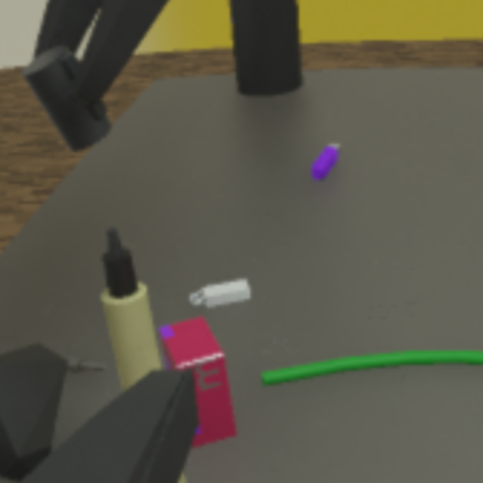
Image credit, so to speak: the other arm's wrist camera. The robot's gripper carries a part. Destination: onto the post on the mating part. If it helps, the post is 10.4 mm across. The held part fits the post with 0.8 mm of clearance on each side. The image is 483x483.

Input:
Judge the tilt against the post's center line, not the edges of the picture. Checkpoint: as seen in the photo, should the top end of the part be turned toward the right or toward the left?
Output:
right
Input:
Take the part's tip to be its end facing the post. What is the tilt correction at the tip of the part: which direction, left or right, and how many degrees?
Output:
Left, 20.5°
